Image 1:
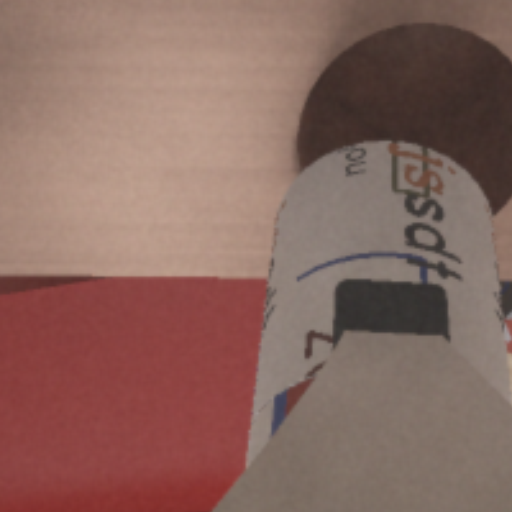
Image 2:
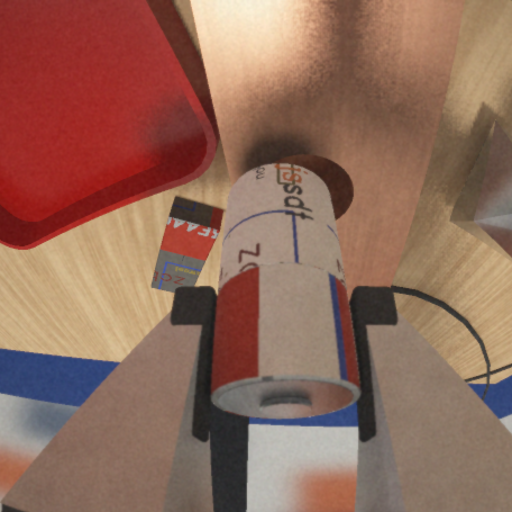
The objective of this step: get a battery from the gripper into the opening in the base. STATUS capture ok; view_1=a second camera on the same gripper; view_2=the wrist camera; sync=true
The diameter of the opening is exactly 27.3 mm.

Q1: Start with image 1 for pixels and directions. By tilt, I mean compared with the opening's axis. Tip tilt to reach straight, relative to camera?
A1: 2° toward the camera.

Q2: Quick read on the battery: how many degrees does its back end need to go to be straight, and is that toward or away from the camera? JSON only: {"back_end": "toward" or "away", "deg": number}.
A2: {"back_end": "away", "deg": 2}

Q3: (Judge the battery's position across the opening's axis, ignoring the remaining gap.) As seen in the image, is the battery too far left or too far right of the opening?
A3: Too far left

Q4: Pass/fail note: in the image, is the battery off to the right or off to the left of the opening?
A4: Off to the left

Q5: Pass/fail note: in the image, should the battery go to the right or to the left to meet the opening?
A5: To the right

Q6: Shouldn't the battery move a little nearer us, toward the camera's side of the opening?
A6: Yes

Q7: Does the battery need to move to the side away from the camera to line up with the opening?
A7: No
